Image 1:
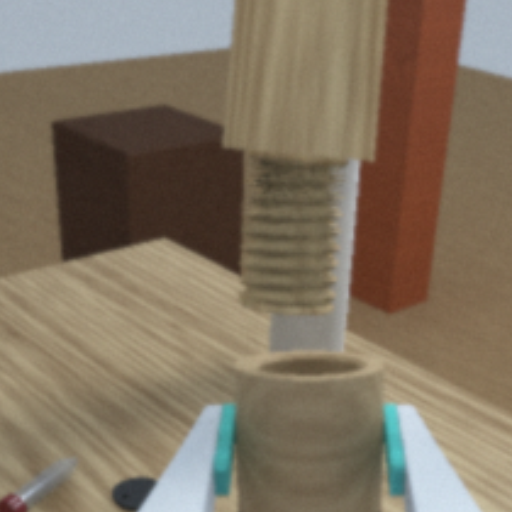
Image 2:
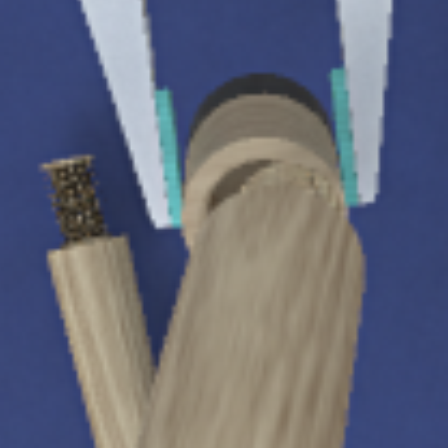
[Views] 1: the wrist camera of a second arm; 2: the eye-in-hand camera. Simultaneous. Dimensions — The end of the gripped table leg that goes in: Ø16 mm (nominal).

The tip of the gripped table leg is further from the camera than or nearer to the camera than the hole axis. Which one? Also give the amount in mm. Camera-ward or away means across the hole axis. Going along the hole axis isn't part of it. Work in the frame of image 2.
Nearer, 4 mm
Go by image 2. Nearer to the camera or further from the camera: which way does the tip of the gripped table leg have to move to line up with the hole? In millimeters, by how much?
Further, 4 mm
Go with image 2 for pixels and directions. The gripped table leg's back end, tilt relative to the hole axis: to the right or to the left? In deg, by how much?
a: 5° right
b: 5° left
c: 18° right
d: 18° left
b
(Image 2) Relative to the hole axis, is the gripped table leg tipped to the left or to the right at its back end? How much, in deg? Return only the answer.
Left, 5°
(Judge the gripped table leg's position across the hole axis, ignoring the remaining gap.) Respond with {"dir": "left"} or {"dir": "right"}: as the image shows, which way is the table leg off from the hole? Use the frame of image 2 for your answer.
{"dir": "right"}
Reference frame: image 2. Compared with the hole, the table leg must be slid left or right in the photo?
Left
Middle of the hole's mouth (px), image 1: (309, 364)
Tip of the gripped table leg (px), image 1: (285, 307)
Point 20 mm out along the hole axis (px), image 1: (309, 241)
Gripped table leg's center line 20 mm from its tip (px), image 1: (296, 179)
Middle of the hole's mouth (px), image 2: (264, 218)
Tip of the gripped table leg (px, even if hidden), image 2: (288, 214)
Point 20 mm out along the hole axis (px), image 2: (266, 264)
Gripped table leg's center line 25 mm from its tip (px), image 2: (276, 273)
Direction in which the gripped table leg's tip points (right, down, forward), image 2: [0.08, -0.46, 0.88]
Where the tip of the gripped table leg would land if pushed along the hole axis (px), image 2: (286, 193)
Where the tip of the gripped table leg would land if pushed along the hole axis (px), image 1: (286, 368)
